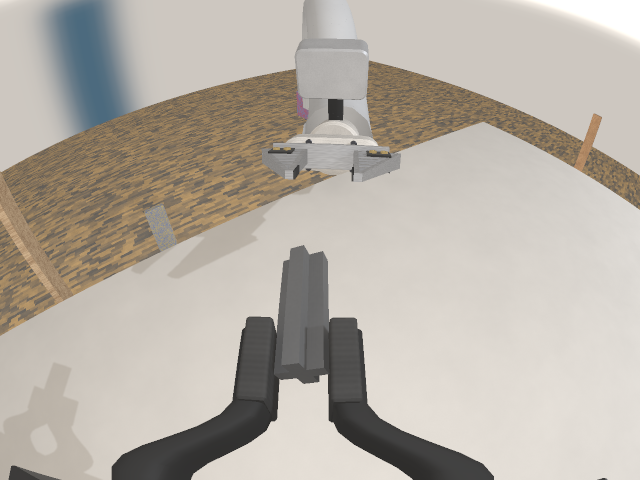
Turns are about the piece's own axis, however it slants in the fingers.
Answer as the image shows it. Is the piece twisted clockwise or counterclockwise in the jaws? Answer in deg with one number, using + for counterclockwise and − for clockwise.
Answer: +20
